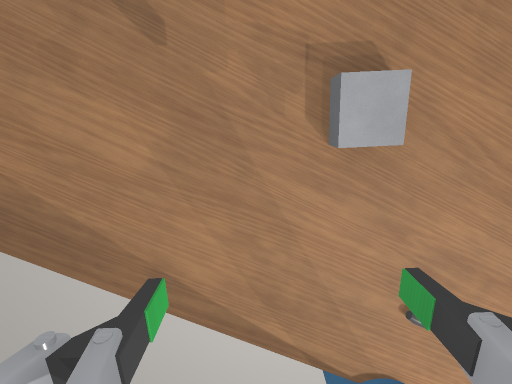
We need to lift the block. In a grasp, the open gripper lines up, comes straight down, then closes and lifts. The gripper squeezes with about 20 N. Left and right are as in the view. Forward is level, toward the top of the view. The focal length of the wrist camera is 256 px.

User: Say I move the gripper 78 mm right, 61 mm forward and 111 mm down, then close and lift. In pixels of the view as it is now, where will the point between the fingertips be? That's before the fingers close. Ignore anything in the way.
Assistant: (373, 119)

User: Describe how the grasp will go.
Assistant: It's held firmly, and lifts cleanly.

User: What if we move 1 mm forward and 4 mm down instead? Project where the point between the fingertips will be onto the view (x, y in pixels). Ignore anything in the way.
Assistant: (282, 278)

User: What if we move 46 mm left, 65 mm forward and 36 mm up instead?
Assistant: (52, 98)

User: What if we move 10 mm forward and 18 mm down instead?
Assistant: (279, 242)
